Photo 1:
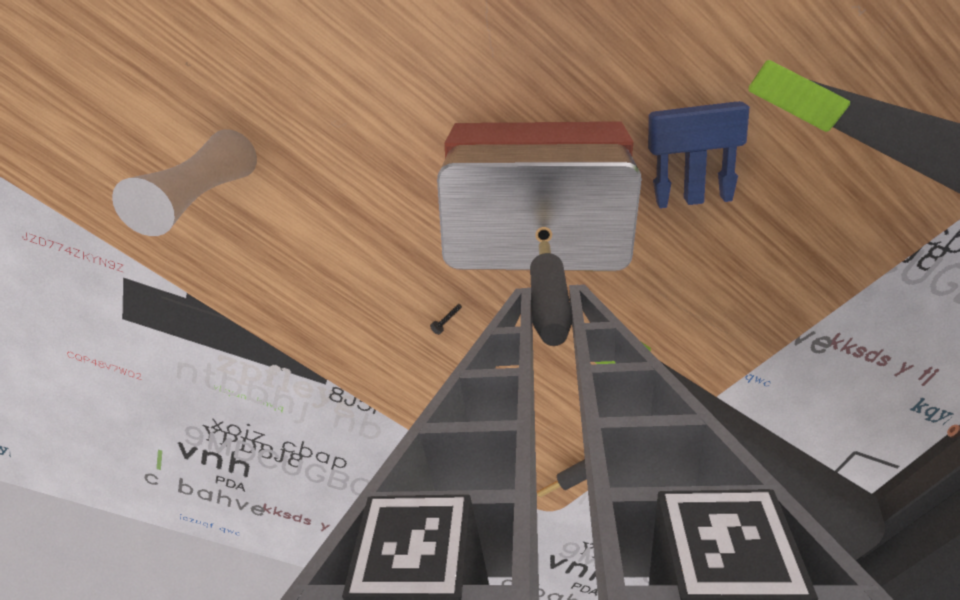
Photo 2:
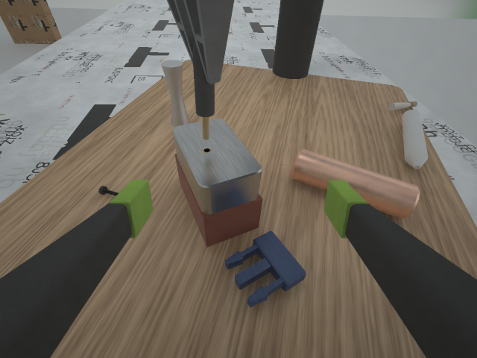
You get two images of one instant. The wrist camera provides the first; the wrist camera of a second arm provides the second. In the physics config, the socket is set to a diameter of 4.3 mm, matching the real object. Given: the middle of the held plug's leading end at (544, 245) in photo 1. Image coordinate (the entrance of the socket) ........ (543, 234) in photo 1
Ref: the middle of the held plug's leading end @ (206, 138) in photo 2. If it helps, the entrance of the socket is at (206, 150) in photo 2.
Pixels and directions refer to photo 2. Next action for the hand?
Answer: It's lined up and straight, so guide it straight in.
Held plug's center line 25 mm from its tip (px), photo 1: (547, 278)
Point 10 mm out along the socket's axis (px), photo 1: (544, 246)
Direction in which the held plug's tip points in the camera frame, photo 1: [0.05, -0.47, 0.88]
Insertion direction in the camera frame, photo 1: [0.08, -0.49, 0.87]
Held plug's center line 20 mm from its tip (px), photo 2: (205, 109)
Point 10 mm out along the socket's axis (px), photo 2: (206, 137)
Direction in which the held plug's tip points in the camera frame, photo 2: [-0.07, 0.72, 0.69]
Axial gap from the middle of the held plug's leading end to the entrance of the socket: 9.0 mm
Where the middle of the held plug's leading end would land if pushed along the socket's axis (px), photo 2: (206, 150)
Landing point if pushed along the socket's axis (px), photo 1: (543, 234)
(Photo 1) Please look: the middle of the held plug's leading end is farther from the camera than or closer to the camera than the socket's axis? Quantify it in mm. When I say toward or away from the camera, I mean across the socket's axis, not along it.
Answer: 0.0 mm
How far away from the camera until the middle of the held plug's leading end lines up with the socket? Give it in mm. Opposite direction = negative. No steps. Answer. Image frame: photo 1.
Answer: 0.0
